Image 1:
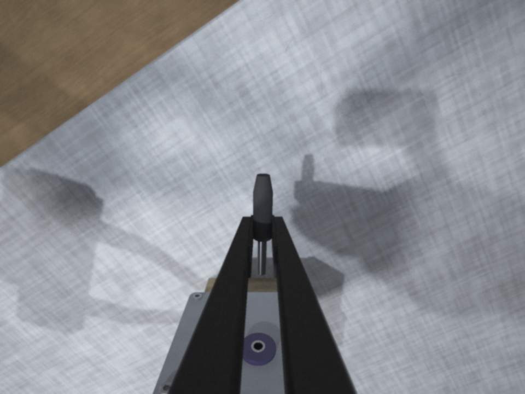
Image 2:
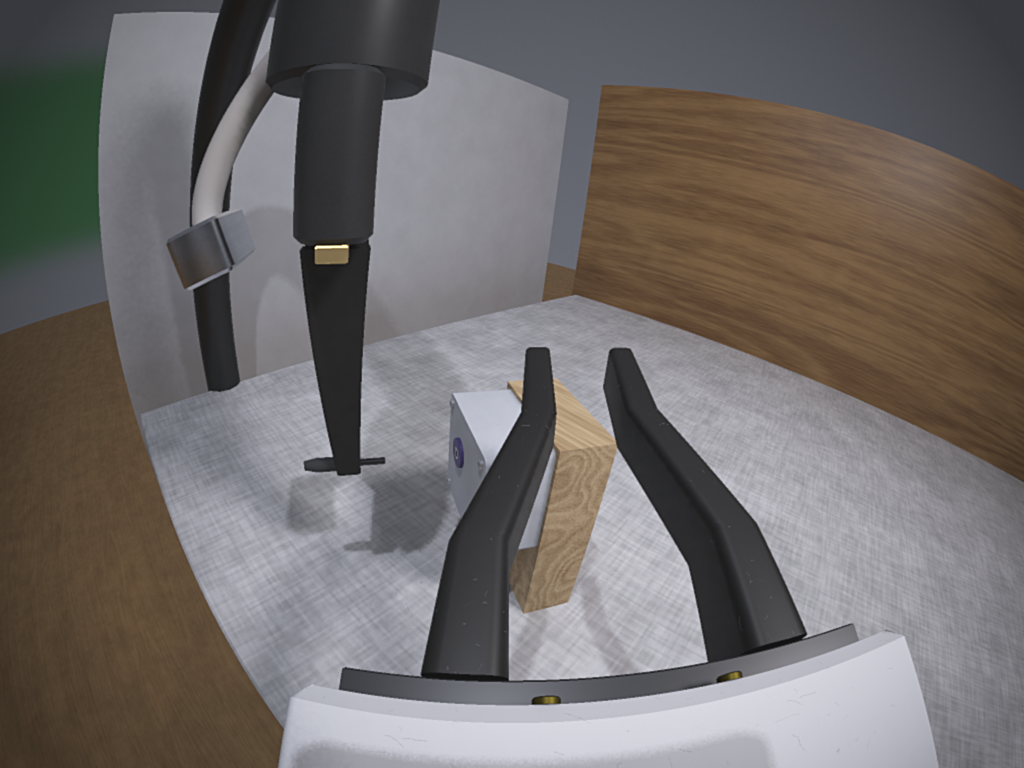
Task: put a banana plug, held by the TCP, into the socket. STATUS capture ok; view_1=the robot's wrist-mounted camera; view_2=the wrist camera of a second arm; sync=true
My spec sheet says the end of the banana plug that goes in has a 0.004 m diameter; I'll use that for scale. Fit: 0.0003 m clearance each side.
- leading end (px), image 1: (261, 273)
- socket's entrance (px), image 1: (258, 346)
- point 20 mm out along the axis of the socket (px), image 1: (258, 312)
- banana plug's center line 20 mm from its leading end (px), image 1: (262, 233)
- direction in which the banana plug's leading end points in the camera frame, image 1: [-0.01, 0.94, 0.33]
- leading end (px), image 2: (385, 460)
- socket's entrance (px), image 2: (456, 452)
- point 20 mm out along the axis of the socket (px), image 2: (421, 456)
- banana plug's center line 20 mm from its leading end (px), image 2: (349, 463)
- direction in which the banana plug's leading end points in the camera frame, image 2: [0.94, -0.05, 0.34]
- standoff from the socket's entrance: 0.0399 m
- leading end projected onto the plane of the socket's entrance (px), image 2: (455, 454)
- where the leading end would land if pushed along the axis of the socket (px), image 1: (261, 342)
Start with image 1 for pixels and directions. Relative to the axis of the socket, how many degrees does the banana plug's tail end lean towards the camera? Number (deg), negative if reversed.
0
